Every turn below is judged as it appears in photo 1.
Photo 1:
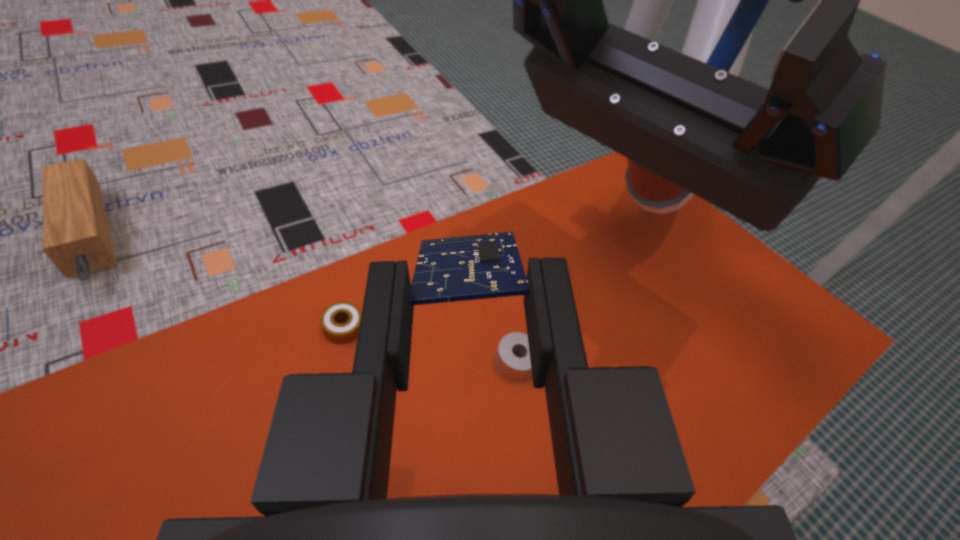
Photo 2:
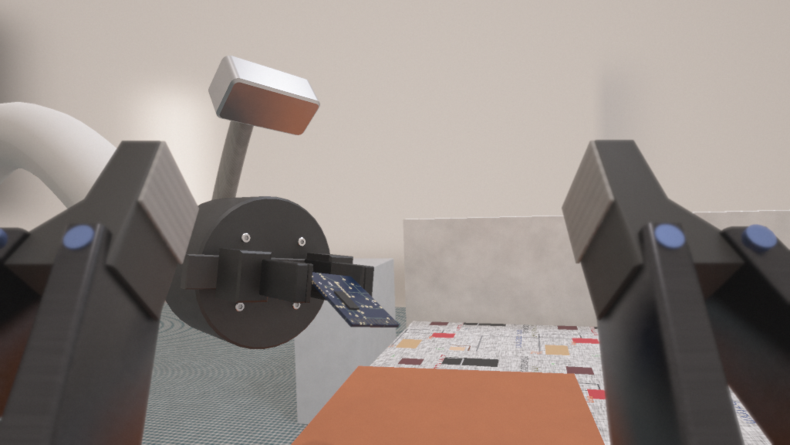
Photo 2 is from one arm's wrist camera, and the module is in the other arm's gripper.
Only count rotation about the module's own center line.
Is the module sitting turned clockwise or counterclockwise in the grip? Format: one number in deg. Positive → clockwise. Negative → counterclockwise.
-5
